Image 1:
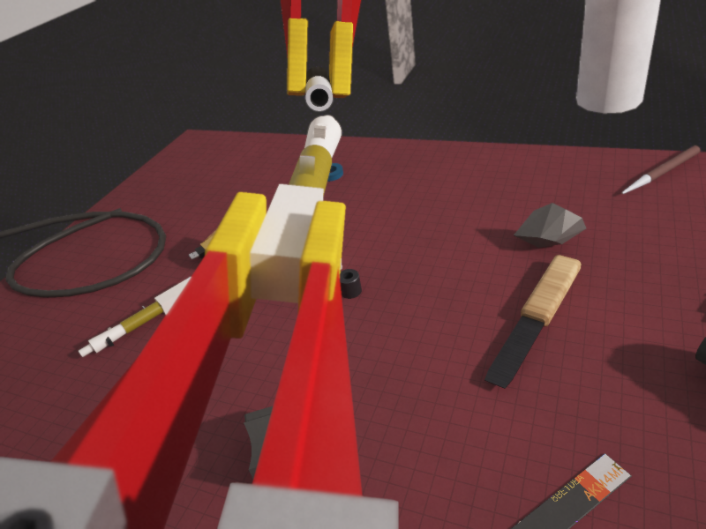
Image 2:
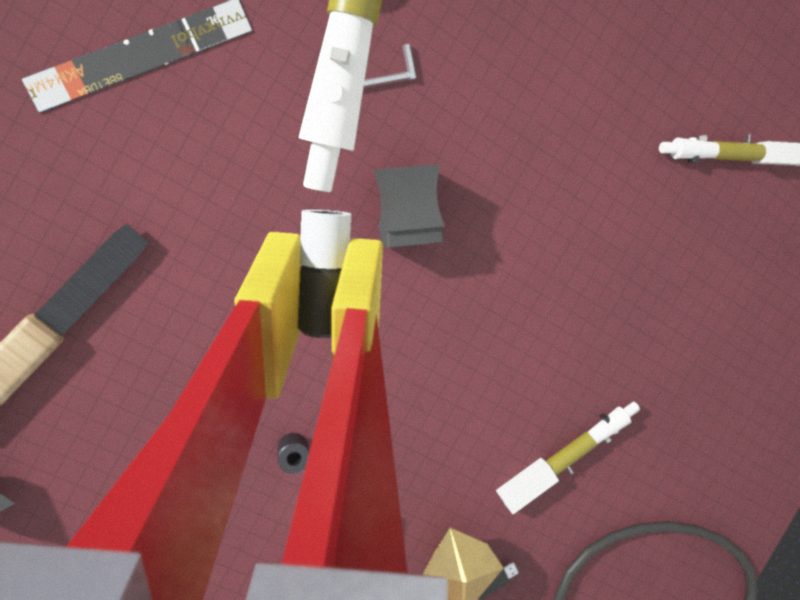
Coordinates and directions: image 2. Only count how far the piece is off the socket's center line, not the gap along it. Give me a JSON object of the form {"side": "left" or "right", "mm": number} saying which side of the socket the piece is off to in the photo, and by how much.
{"side": "left", "mm": 2}

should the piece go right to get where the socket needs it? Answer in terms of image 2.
yes

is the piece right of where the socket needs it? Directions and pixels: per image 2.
no

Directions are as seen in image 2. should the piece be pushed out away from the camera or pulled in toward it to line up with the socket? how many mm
pulled in toward the camera, 8 mm

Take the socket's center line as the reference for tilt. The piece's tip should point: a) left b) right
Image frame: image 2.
b
